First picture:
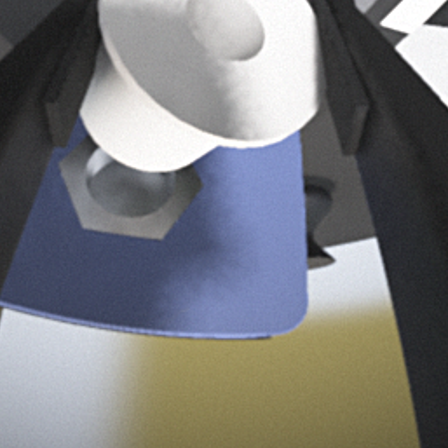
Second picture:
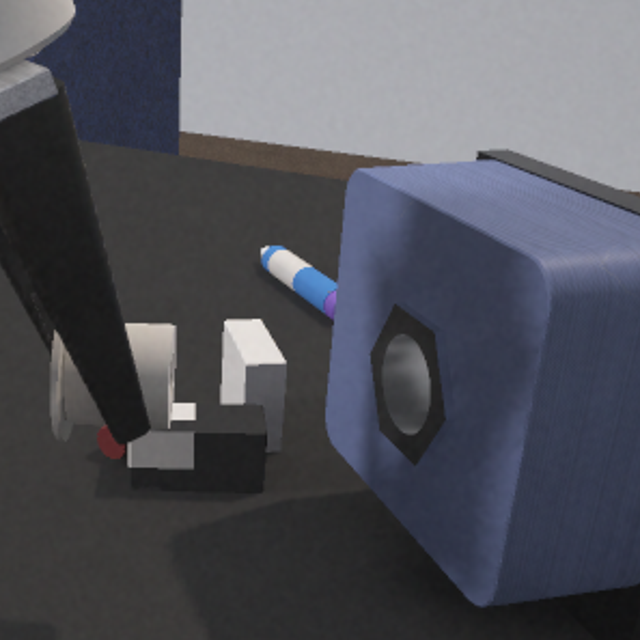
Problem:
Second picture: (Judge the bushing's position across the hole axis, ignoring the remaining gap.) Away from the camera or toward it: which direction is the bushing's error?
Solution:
Toward the camera.
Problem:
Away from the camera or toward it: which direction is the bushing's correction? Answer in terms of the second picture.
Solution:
Away from the camera.
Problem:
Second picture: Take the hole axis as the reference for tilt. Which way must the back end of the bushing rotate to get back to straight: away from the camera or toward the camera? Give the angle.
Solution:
Toward the camera, 17°
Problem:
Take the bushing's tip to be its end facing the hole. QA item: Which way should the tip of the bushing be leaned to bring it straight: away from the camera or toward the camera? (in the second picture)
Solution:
The tip should be leaned 17° away from the camera.
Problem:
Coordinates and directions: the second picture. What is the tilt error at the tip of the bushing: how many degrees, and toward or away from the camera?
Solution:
17° toward the camera
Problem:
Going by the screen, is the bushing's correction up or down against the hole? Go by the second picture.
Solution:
The correction is down on the screen.
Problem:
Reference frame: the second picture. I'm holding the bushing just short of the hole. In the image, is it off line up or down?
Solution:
up
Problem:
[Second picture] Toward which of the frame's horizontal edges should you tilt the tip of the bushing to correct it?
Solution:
Toward the top edge
